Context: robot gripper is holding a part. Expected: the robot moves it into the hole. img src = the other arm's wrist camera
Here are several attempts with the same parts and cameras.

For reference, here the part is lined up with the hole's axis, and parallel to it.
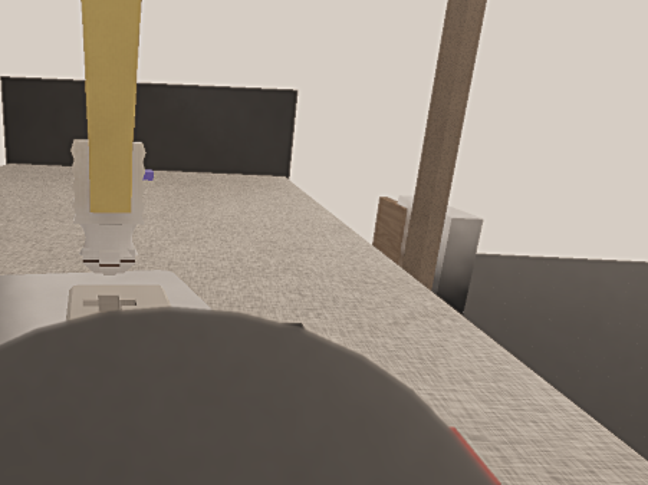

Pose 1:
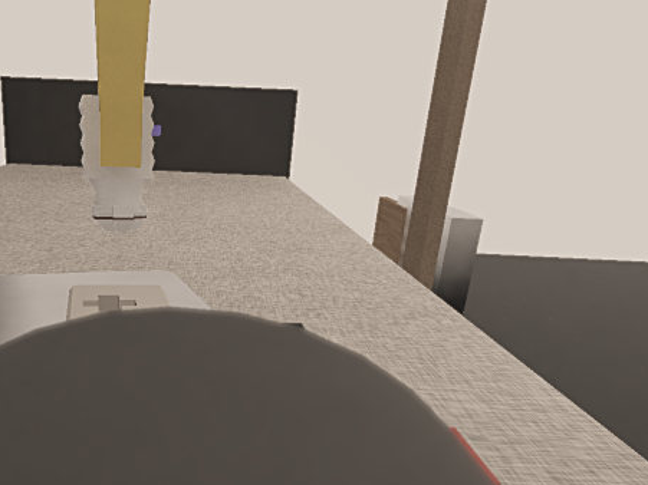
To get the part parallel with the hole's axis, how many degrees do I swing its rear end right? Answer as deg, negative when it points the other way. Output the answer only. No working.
2.0
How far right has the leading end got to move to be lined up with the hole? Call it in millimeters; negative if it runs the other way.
-4.6
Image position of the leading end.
[120, 230]
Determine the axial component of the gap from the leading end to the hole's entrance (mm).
29.8 mm
